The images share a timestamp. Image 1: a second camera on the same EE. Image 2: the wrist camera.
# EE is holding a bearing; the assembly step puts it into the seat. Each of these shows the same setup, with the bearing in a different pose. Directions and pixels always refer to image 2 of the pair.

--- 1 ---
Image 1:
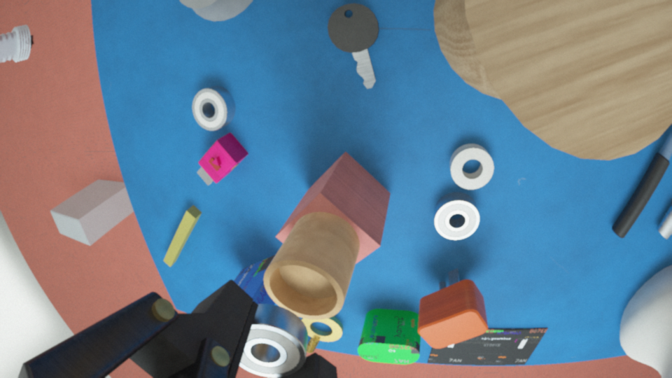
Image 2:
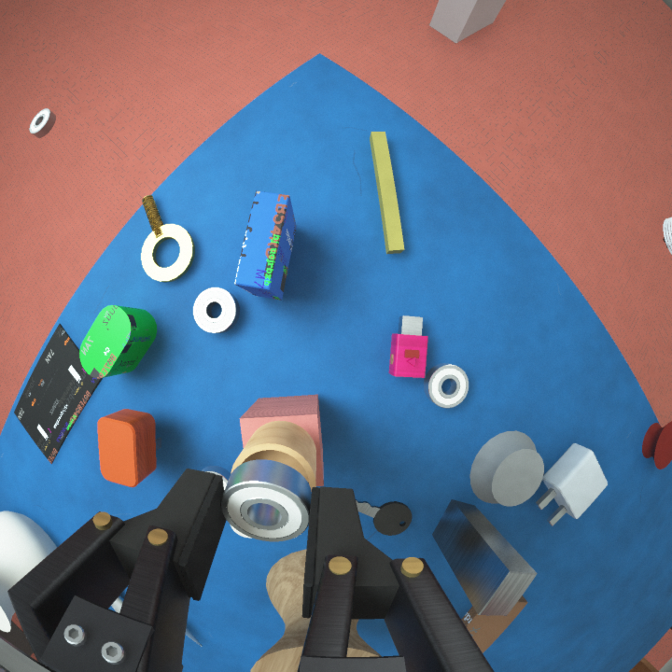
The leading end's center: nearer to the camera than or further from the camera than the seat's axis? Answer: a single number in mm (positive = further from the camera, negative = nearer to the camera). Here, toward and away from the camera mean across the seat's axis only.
-6.0
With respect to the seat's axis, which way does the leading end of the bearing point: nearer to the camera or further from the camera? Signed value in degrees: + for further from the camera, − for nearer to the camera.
-17
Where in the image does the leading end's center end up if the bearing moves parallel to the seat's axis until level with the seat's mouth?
[276, 468]

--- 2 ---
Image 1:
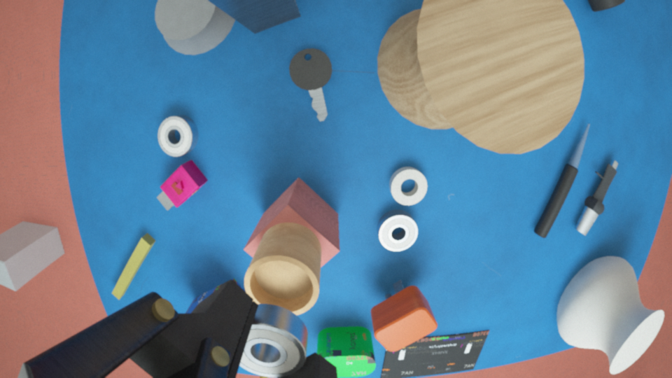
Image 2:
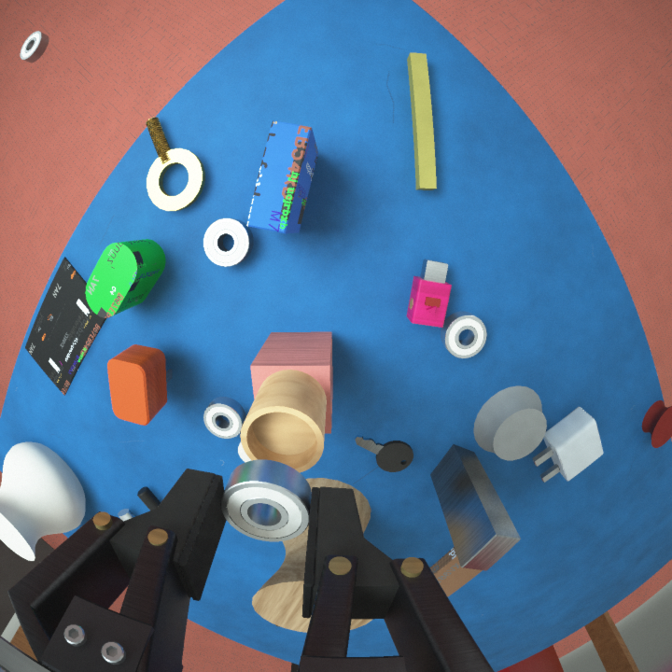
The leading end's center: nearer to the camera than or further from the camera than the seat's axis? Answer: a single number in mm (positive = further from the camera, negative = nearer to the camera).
0.0
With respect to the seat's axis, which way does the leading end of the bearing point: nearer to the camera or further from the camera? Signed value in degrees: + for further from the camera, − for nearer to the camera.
0
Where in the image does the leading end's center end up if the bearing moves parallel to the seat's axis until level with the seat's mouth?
[281, 442]

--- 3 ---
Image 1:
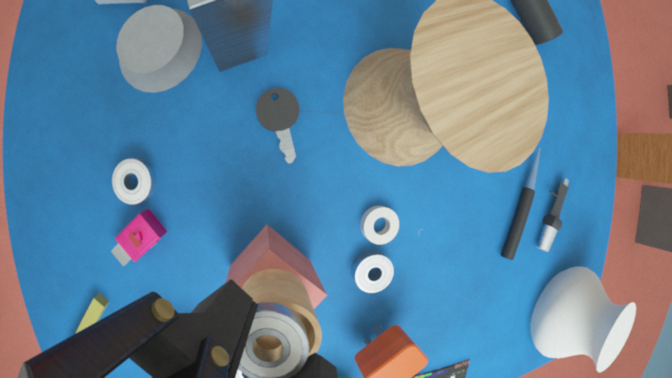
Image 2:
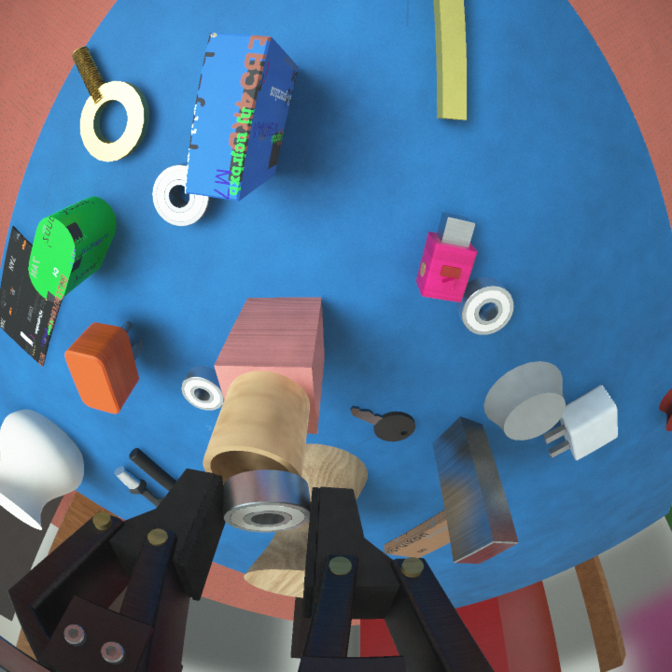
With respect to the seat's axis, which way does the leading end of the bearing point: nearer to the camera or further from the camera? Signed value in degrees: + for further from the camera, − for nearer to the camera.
-2
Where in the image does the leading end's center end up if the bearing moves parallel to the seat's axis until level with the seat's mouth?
[268, 477]
